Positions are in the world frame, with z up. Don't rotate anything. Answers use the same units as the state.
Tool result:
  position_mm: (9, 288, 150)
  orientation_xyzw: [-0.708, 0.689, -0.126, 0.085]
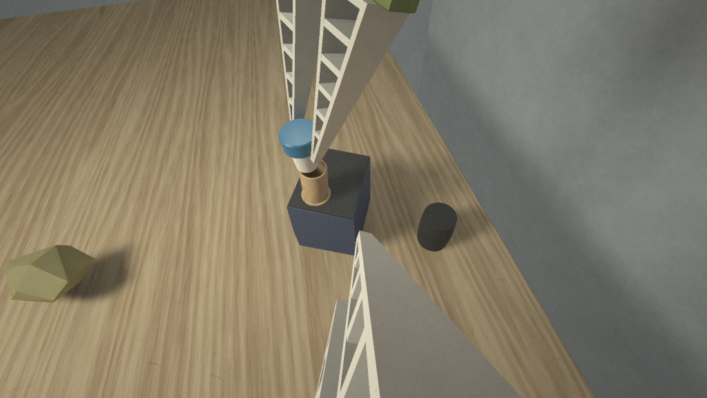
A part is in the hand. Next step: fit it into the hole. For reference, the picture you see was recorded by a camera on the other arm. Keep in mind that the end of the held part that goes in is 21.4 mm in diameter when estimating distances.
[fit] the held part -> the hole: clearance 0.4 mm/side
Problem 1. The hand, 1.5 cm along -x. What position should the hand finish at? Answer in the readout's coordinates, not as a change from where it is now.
(-6, 288, 150)
